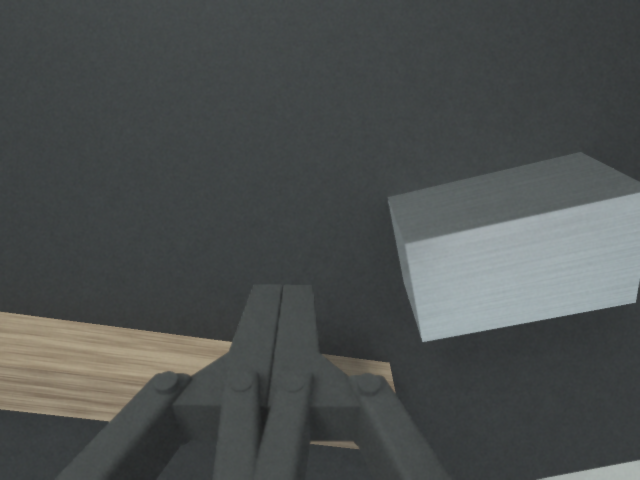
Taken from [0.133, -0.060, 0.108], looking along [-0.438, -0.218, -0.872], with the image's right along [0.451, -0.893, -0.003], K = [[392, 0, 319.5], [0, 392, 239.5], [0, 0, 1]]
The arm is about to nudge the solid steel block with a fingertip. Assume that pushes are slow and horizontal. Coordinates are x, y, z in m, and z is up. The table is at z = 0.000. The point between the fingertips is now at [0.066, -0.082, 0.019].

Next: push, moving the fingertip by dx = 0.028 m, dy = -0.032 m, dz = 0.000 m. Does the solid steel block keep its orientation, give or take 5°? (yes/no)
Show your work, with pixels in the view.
The push goes from [283, 300] to [430, 270].
In the view, it goes mostly right.
The center of mass is at [502, 246]. Projected to the push's height, it's at [509, 255].
The push's line passes through the center of mass.
Pushing right, through the center of mass, slides it with almost no turn.
Answer: yes
